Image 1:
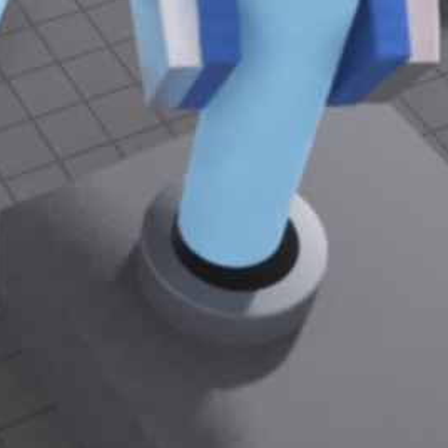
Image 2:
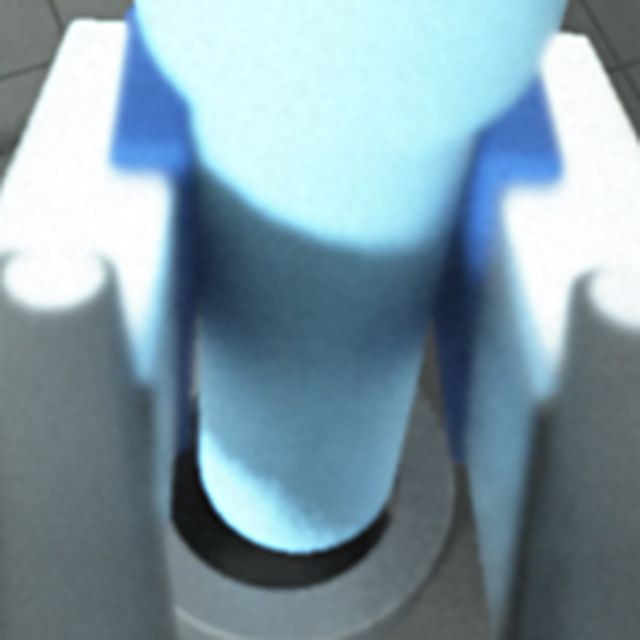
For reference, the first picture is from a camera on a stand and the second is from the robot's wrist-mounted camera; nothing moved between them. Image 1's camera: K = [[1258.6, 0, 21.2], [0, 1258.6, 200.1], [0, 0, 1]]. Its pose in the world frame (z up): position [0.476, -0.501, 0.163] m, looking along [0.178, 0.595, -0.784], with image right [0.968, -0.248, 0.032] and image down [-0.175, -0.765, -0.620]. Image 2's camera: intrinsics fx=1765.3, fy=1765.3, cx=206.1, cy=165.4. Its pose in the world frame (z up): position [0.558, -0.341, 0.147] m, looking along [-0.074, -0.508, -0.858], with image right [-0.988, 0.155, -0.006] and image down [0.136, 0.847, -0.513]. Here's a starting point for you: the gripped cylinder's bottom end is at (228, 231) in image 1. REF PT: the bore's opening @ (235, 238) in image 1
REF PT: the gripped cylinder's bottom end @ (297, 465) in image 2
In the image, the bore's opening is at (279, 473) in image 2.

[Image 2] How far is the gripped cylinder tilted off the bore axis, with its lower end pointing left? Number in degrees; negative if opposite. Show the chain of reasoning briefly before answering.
Lower end at (297, 465)
50 mm back along its center line: (328, 163)
If it were straight, that would be at (328, 163)
The difference has a component of 0.0 px right
At about 16.45 px/mm, that's 0.0 / 16.45 = 0.0 mm
Its top leans asin(0.0 / 50) = 0° that way
Final answer: 0
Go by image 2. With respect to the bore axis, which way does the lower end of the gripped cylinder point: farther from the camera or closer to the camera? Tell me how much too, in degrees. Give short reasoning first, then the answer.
If it were straight, the gripped cylinder would be seen about 21° from end-on
It's seen about 21° from end-on
Its top leans 21 - 21 = 0°
Final answer: 0 deg
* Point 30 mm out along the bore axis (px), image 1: (270, 111)
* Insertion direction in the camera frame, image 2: [0.01, 0.51, 0.86]
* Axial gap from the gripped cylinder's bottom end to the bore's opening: 1.8 mm
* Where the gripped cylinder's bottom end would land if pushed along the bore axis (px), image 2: (296, 473)
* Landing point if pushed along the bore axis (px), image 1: (226, 238)
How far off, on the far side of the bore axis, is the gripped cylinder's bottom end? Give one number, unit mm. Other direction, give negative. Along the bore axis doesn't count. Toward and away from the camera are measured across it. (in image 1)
-0.6
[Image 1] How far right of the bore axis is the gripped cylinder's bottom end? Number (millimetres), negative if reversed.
-1.3
